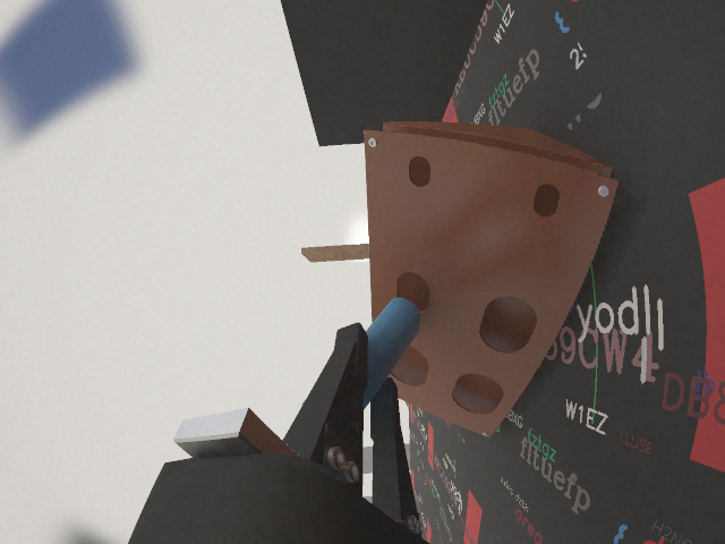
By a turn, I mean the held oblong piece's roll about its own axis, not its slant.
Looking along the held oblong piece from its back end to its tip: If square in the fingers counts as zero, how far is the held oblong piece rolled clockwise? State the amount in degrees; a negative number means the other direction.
+26
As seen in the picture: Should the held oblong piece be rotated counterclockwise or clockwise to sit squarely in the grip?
counterclockwise
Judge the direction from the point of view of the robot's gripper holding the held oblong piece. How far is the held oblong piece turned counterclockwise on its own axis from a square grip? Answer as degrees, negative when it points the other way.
-26
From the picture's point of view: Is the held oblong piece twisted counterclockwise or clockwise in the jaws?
clockwise
